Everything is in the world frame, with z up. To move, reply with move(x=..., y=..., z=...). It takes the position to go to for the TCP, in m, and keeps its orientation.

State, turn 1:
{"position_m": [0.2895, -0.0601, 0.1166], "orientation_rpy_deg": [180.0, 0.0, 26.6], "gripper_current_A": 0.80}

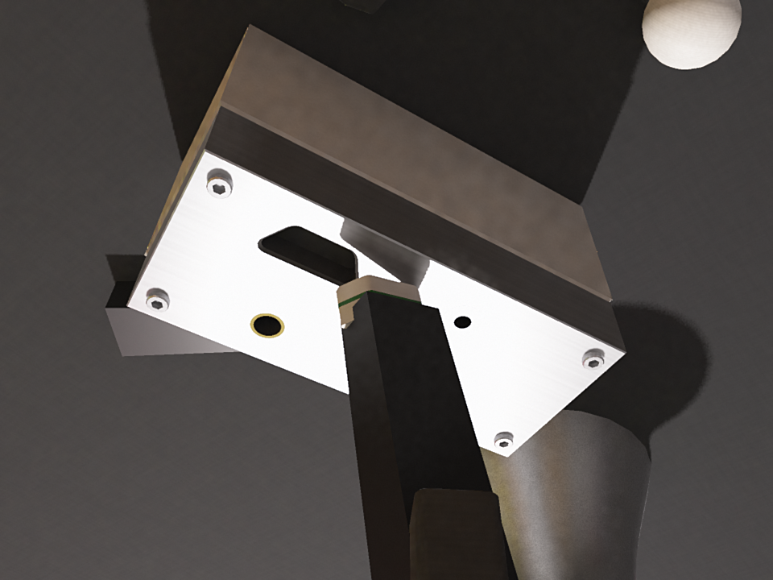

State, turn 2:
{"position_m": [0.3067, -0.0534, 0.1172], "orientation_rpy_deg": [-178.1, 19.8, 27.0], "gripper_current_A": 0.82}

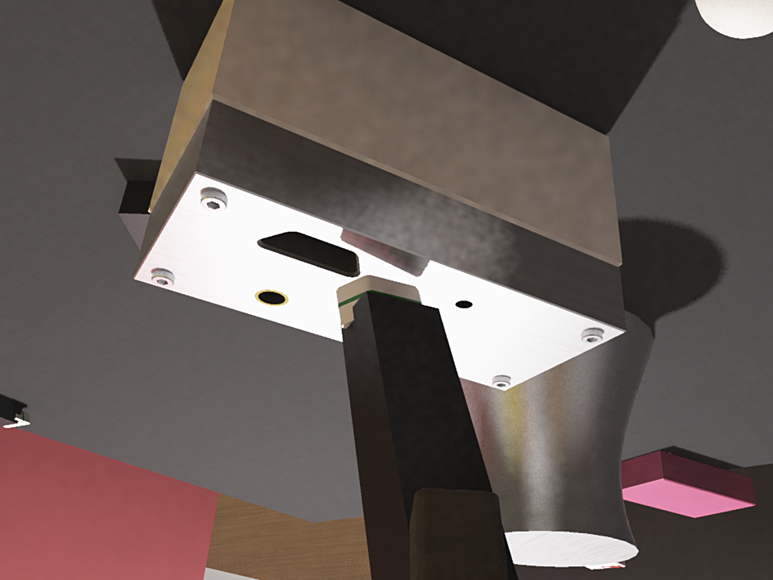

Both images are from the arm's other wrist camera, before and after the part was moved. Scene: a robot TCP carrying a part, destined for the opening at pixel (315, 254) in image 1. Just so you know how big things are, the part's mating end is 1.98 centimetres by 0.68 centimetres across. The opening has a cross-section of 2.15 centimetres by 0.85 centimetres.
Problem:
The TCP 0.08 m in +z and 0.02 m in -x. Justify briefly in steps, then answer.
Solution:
Now at [0.3067, -0.0534, 0.1172]
Move by [-0.0200, 0.0000, 0.0800]
x: 0.3067 - 0.0200 = 0.2867
y: -0.0534 + 0.0000 = -0.0534
z: 0.1172 + 0.0800 = 0.1972
Answer: move(x=0.2867, y=-0.0534, z=0.1972)
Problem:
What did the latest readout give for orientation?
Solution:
[-178.1, 19.8, 27.0]
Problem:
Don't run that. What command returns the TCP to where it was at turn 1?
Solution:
move(x=0.2895, y=-0.0601, z=0.1166)
